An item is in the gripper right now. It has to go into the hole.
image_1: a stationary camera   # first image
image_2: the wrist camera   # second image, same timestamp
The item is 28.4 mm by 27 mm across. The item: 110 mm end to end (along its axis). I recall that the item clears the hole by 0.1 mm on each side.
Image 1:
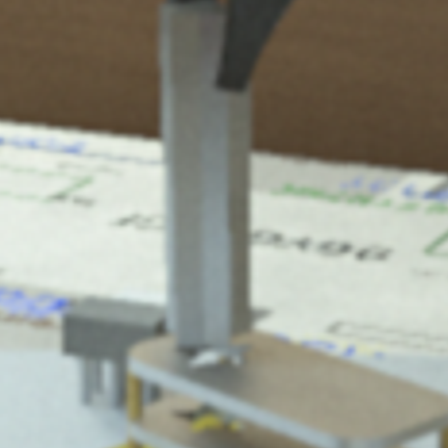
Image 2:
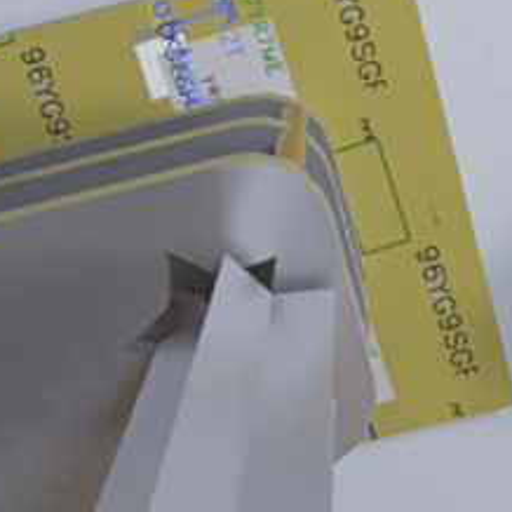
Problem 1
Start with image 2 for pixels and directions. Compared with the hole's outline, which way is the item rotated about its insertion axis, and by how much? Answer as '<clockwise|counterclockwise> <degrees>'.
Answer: clockwise 15
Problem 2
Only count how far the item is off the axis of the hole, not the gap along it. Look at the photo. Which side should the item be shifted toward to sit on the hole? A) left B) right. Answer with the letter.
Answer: A
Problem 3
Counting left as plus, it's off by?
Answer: -6.5 mm
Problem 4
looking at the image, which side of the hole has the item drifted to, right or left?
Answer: right
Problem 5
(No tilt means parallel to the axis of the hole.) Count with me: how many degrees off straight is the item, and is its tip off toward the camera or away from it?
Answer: 2 degrees, away from the camera.
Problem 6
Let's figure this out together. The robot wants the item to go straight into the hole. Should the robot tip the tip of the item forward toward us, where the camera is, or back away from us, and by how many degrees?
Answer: Forward toward us, 2 degrees.
